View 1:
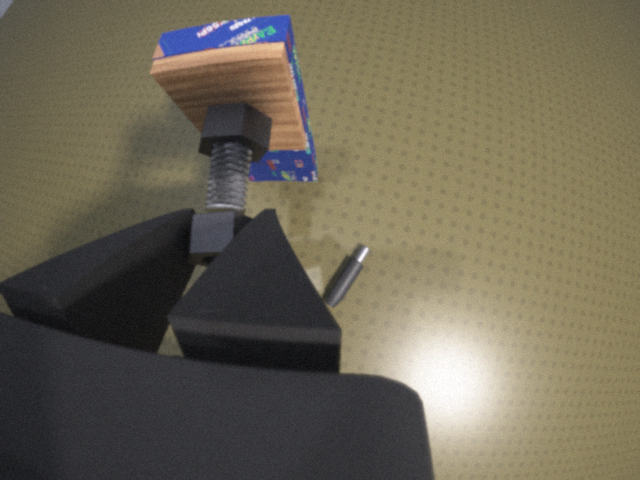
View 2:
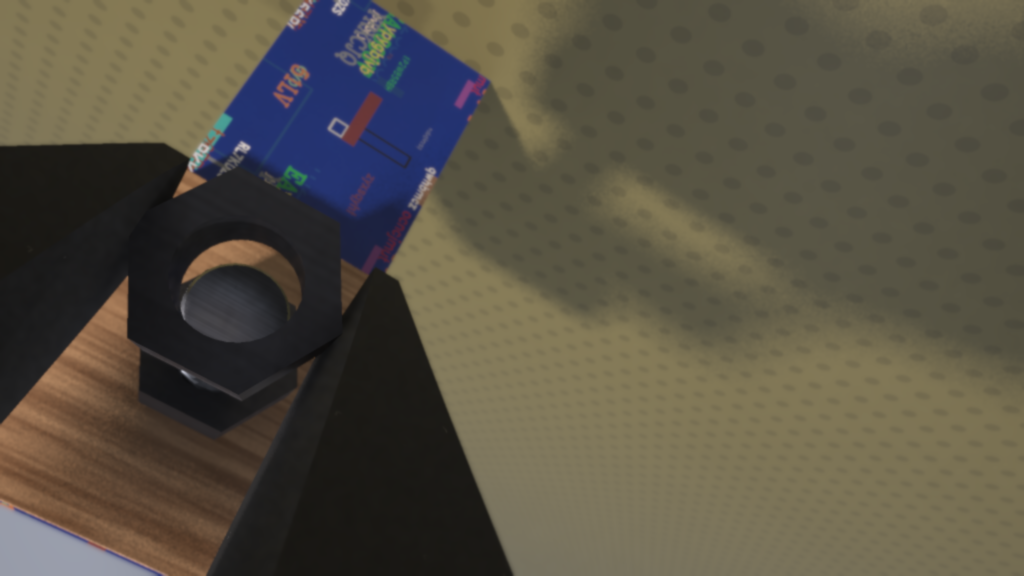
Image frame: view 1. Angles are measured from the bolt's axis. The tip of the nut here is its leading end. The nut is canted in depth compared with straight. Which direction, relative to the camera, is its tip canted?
Away from the camera
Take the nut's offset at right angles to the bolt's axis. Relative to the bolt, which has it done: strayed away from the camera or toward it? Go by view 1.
away
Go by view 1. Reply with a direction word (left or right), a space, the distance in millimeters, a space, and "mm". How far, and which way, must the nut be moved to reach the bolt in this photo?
left 0.9 mm
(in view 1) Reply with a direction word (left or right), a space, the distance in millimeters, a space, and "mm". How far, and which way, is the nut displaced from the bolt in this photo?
right 0.9 mm
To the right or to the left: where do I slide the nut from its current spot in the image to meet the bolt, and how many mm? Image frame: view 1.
To the left, 0.9 mm
